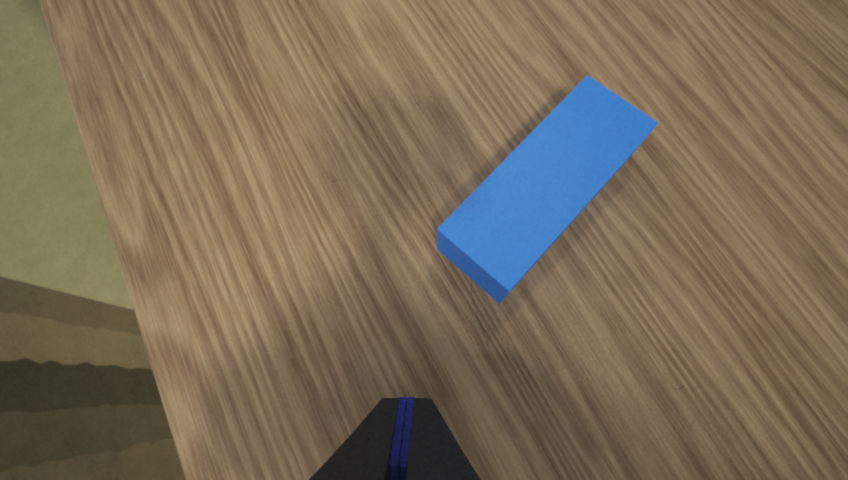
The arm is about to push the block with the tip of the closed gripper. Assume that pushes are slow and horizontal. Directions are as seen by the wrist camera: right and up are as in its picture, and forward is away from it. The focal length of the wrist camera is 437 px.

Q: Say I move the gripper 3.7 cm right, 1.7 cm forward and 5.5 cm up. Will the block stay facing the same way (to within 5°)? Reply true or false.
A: true
